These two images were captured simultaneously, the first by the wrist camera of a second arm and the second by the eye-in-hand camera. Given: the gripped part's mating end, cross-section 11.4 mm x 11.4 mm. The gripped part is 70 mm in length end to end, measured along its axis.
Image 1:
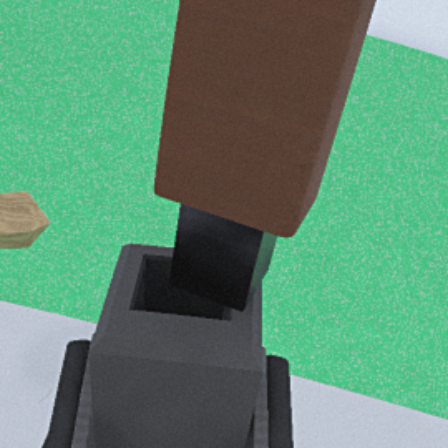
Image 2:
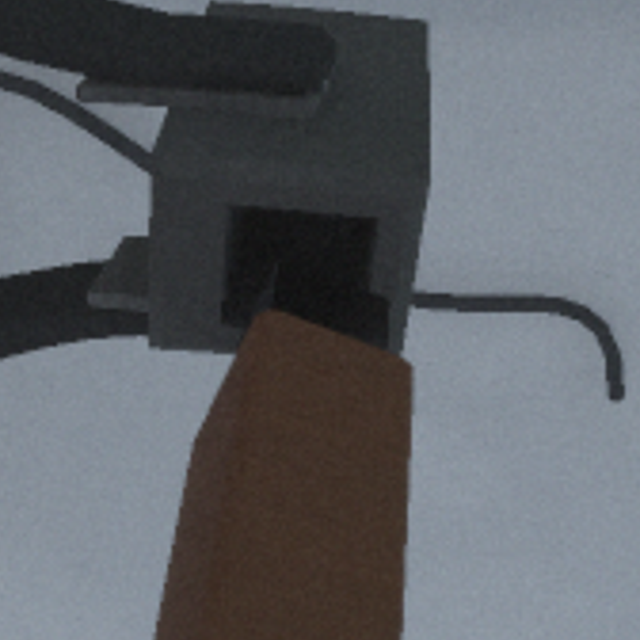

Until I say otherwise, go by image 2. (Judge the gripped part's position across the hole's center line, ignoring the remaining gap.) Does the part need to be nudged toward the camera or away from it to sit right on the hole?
Toward it
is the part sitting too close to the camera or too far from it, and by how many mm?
too far from the camera, 4.9 mm
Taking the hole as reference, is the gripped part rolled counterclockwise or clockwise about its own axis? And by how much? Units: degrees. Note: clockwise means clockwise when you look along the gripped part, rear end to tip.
Clockwise, 18.2°
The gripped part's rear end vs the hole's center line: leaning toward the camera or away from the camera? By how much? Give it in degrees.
Away, 2.7°
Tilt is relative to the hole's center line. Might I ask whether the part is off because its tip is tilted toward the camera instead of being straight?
Yes
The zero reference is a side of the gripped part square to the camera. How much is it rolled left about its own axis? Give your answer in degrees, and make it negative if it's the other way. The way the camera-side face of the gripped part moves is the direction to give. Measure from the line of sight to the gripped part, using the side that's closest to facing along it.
-16.8
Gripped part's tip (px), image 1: (219, 279)
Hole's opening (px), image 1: (184, 285)
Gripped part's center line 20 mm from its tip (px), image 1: (245, 157)
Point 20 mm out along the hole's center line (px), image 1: (198, 158)
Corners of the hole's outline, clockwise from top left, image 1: (146, 255), (230, 265), (227, 318), (133, 307)
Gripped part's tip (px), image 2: (312, 318)
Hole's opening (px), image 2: (297, 272)
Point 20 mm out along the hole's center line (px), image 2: (281, 389)
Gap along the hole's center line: 0.4 mm
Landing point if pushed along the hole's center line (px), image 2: (312, 316)
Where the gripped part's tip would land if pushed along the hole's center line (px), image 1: (219, 281)
